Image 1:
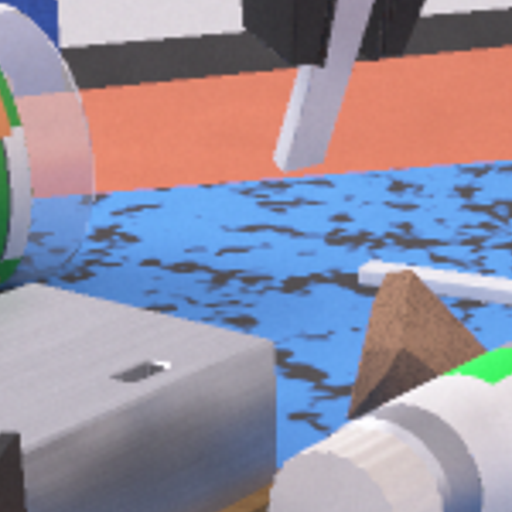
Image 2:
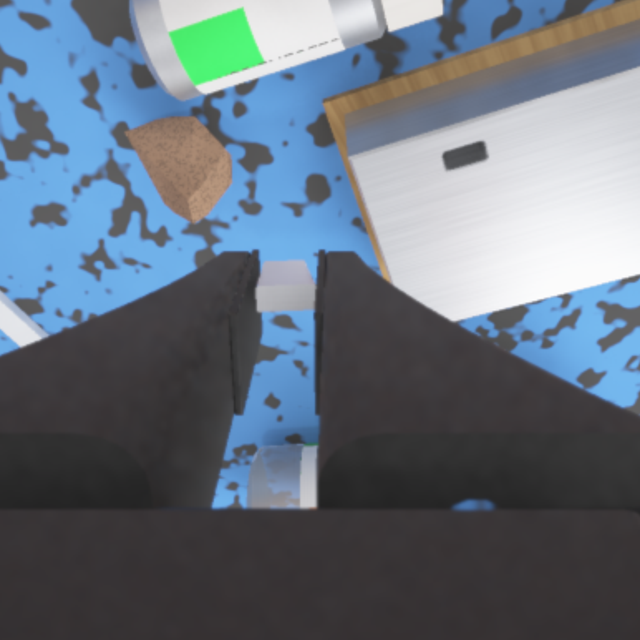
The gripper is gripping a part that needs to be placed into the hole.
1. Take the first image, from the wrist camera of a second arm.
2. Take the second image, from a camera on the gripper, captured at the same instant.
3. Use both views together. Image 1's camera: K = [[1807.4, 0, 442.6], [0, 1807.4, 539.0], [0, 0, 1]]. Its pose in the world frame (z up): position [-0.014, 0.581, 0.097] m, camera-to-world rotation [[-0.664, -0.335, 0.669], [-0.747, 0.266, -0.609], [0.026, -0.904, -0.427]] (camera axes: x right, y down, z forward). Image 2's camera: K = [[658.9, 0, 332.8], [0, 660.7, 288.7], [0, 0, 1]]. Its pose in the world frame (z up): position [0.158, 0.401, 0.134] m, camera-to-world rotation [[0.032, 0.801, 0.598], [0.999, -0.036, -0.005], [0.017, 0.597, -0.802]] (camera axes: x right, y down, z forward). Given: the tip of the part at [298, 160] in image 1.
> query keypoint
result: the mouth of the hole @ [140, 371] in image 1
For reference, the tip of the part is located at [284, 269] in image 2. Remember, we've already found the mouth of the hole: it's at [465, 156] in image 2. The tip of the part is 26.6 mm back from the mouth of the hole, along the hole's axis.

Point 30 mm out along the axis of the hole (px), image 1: [131, 190]
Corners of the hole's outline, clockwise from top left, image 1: [108, 376], [148, 359], [171, 365], [132, 382]
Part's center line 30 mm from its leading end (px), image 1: [340, 21]
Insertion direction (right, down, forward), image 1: [-0.03, 0.90, 0.43]
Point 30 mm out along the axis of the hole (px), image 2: [492, 224]
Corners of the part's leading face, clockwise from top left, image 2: [263, 261], [304, 259], [305, 277], [264, 279]
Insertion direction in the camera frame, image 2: [-0.02, -0.60, 0.80]
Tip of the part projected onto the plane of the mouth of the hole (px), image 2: [289, 205]
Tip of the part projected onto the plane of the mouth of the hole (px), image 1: [299, 306]

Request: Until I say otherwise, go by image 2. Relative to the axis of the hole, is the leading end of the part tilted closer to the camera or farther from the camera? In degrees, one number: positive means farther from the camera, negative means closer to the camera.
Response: 29

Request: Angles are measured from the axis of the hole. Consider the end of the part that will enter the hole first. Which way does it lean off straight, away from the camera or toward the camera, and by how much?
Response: Away from the camera, 29°

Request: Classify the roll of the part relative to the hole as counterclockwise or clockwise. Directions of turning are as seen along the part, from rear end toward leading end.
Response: Clockwise

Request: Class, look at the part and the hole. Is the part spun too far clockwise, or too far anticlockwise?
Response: clockwise

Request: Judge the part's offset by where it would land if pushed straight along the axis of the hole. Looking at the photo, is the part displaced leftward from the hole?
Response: Yes

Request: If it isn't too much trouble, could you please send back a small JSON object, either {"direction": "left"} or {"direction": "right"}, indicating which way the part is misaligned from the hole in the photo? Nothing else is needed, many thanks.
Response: {"direction": "left"}

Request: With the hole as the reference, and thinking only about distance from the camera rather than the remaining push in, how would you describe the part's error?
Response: Further from the camera than the target

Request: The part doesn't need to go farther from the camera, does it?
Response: No, it doesn't.

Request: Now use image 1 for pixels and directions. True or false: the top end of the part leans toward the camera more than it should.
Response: True
